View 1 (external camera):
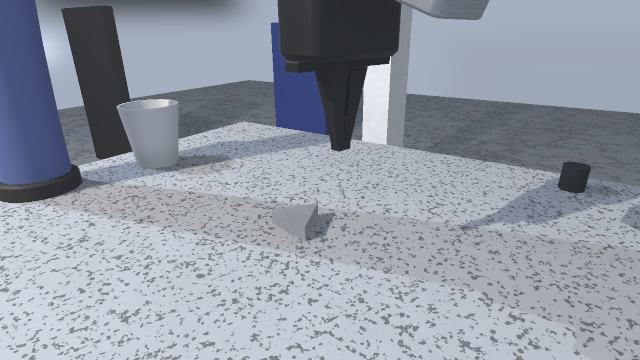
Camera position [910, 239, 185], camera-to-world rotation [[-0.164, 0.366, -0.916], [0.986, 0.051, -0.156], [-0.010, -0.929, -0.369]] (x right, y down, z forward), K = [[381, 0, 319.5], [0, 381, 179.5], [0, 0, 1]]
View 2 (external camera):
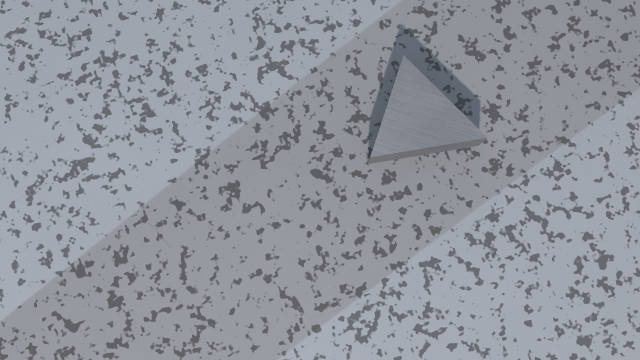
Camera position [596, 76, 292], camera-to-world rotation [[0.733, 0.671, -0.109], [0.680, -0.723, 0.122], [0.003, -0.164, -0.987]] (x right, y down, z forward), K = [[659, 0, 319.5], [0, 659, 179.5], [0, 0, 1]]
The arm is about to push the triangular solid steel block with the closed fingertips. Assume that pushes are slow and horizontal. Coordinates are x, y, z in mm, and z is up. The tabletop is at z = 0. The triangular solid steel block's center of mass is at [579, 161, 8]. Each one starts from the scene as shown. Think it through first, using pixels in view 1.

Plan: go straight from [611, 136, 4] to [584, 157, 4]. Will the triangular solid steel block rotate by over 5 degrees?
Center of mass: [298, 219]
Path: [265, 237] to [294, 225]
Looking along the push, its line passes 1 mm right of the center of mass.
That leaves almost no lever to turn it.
Answer: No

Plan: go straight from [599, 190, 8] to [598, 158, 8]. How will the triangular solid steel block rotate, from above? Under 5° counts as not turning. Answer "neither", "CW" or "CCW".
Center of mass: [298, 219]
Path: [324, 231] to [291, 228]
Looking along the push, its line passes 19 mm left of the center of mass.
Pushing on the left turns it clockwise.
Answer: CW

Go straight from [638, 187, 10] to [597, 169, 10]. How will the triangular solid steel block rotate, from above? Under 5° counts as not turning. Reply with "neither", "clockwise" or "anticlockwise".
Center of mass: [298, 219]
Path: [314, 252] to [302, 227]
The line of the push goes through the center of mass.
That leaves almost no lever to turn it.
Answer: neither

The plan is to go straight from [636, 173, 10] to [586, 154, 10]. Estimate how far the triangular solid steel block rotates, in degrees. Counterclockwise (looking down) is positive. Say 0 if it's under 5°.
Center of mass: [298, 219]
Path: [298, 250] to [290, 221]
Looking along the push, its line passes 9 mm left of the center of mass.
The fingertip meets that side 59° from head-on, so it slides along it, and the force ends up near the center of mass.
Answer: 0
